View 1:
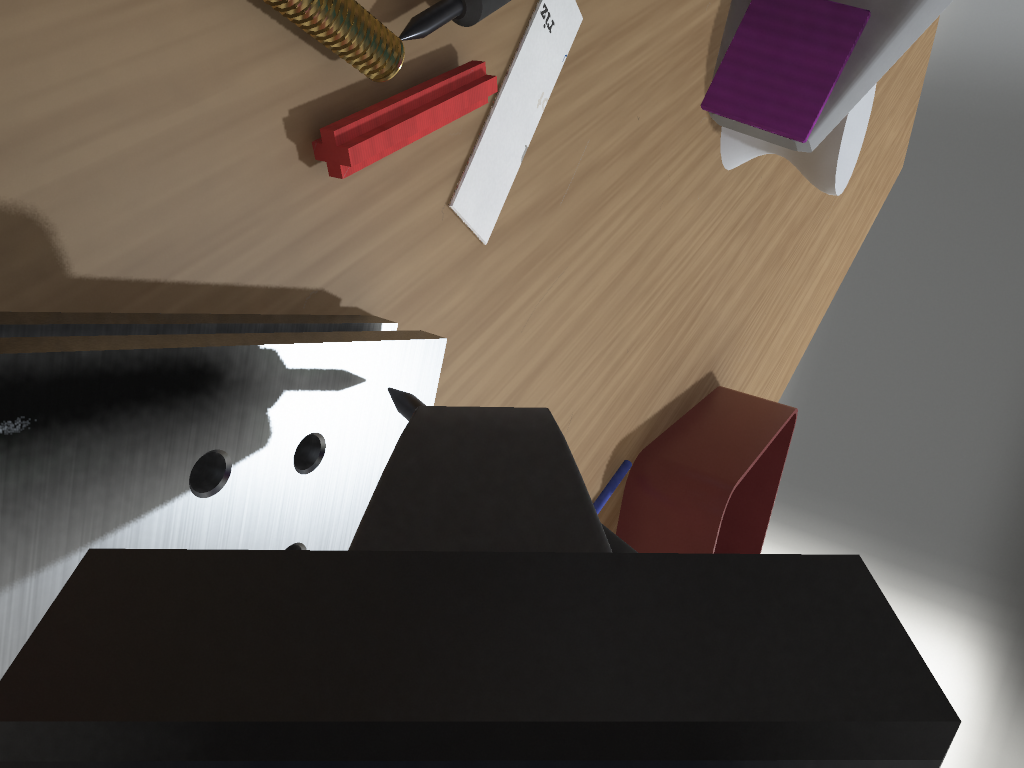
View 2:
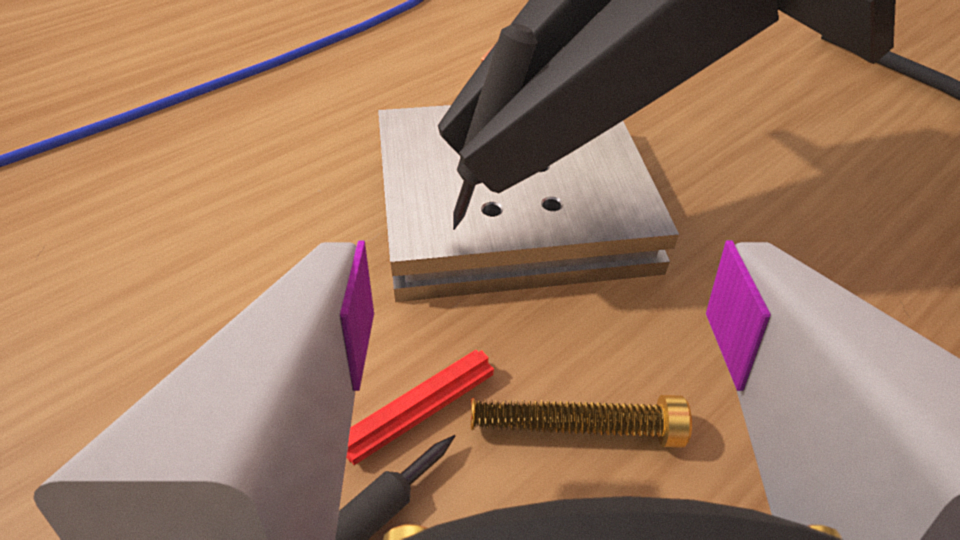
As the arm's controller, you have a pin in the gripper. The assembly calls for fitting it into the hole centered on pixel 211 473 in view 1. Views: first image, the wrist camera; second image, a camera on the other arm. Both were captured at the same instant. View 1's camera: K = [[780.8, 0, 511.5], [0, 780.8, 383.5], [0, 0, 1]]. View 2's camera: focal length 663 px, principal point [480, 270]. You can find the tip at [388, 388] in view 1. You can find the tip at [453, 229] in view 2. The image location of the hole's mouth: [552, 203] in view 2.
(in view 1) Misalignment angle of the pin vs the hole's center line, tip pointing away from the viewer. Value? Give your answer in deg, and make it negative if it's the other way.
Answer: 13
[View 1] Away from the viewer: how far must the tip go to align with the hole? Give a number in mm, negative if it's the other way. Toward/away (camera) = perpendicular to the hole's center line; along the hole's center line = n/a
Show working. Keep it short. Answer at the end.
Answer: View 1: tip at [388, 388], hole at [211, 473]
View 2: tip at [453, 229], hole at [552, 203]
Let g be the gap along the axis, d the offset away from view 1's camera, and s the offset downward in view 1
s ≈ -20.9 mm
In view 1 it looks 16.9 mm out along the axis: 0.72 g + 0.69 d + 0.09 s = 16.9
In view 2 it looks -26.0 mm across the axis (right is positive): -1.0 d + 0.08 s = -26.0
Solving: g = 2.8 mm, d = 24.3 mm
Final answer: -24.3
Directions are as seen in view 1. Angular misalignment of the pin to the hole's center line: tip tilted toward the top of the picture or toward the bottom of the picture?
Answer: up
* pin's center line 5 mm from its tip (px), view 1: [405, 402]
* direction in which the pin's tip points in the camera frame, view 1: [-0.61, -0.43, 0.66]
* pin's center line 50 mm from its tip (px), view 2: [511, 58]
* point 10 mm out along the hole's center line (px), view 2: [555, 177]
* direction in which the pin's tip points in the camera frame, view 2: [-0.30, 0.78, 0.56]
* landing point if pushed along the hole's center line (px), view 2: [453, 237]
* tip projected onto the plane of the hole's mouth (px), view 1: [375, 383]
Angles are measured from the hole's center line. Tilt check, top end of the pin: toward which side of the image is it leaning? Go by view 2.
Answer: Right
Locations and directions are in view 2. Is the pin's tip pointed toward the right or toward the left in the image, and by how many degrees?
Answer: Toward the left, 15°
